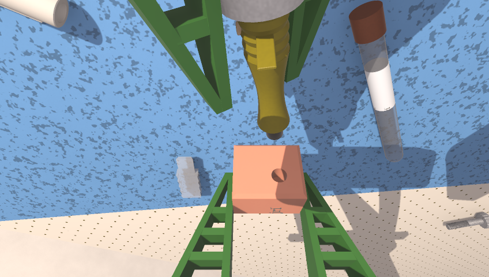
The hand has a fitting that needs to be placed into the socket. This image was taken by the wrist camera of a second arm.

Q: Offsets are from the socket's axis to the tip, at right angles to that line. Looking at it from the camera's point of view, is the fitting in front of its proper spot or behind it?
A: behind

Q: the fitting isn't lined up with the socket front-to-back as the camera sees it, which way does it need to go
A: forward, toward the camera

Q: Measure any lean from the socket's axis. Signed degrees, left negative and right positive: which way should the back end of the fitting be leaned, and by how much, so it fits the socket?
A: +8°

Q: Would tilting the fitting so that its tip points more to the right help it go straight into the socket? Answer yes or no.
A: no

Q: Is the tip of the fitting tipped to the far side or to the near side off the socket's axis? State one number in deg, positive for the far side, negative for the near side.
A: 7

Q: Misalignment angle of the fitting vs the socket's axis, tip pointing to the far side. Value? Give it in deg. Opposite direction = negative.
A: 7

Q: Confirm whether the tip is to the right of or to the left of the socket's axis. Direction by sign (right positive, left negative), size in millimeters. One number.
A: -4

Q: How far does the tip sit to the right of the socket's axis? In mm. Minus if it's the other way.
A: -4

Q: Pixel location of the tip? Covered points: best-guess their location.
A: [274, 133]

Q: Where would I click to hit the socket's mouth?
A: [279, 175]

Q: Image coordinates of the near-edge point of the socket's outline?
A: [277, 182]

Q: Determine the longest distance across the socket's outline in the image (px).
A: 16

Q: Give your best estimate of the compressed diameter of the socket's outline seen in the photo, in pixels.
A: 14

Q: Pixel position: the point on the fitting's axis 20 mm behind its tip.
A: [270, 86]

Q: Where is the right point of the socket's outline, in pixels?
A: [287, 176]

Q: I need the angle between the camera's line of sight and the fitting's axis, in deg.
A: 33

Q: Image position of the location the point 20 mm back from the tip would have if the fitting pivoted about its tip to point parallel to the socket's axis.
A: [283, 80]

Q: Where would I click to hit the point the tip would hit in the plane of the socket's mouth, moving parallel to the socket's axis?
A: [269, 164]

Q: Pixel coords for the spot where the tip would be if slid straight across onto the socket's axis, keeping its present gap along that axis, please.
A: [286, 145]
